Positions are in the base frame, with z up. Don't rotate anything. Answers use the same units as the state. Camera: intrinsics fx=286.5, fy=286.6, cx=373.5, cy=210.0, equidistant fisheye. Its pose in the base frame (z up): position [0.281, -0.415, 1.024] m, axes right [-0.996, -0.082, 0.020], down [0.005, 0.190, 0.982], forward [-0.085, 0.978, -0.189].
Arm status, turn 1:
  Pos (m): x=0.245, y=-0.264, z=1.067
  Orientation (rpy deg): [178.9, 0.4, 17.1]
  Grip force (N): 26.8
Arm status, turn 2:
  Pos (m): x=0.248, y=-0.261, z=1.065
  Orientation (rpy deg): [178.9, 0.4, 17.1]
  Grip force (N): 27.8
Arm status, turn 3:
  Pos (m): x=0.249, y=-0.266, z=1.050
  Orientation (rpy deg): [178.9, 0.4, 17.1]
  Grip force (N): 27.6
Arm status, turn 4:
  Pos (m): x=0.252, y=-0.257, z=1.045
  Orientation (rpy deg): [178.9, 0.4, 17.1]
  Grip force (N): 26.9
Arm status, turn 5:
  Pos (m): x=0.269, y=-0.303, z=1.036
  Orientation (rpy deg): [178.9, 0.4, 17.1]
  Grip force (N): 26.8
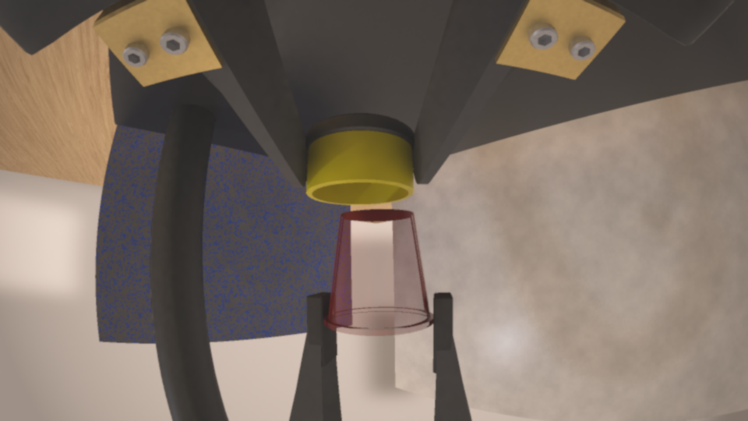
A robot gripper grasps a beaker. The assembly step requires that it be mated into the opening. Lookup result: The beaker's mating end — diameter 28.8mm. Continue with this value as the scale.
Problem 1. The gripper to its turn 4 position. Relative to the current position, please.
x=-0.017, y=0.046, z=0.009

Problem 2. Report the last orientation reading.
[178.9, 0.4, 17.1]
